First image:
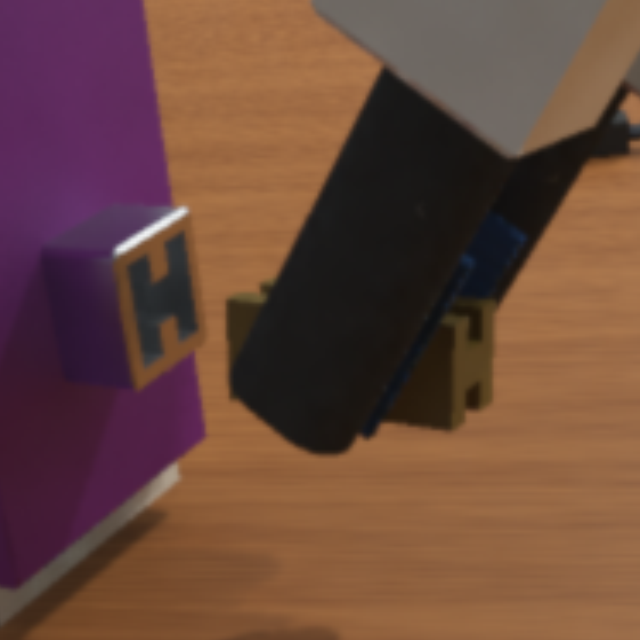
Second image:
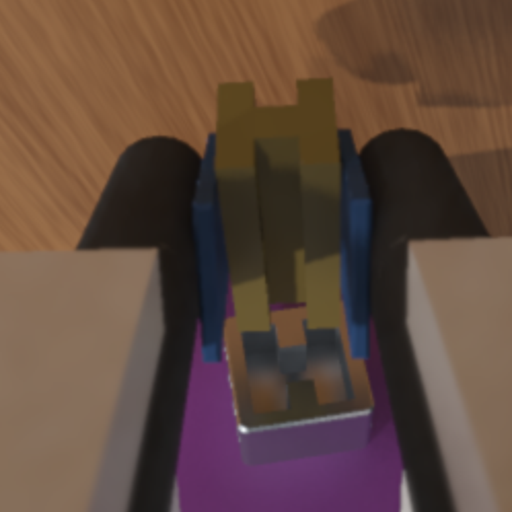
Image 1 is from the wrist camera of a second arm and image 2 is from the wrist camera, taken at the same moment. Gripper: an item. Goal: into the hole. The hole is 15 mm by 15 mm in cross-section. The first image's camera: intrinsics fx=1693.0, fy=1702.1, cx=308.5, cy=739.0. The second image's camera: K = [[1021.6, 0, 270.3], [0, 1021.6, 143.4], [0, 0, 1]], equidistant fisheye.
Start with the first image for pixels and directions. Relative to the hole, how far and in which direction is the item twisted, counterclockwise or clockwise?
It's twisted 7.8° clockwise.
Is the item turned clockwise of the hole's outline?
Yes.
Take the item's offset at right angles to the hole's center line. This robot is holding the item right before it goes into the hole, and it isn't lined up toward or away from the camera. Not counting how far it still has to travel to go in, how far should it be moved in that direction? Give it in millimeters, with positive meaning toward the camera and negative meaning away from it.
+2.2 mm
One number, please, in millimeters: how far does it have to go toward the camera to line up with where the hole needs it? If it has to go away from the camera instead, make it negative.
+2.2 mm
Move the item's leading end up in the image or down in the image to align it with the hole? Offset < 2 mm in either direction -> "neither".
Up
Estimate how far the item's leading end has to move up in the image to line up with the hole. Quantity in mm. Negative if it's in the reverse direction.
4.0
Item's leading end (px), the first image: (251,337)
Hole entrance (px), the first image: (164,299)
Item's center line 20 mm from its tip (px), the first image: (380,354)
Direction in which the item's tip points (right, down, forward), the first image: [-0.89, -0.21, 0.41]
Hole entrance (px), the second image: (296,363)
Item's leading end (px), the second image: (287,288)
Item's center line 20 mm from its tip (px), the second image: (281,196)
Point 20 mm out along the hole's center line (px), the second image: (295,289)
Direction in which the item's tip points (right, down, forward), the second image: [0.05, 0.69, 0.73]
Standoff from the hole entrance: 13.6 mm
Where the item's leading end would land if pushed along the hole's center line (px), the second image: (288,337)
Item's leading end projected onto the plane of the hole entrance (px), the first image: (170,329)
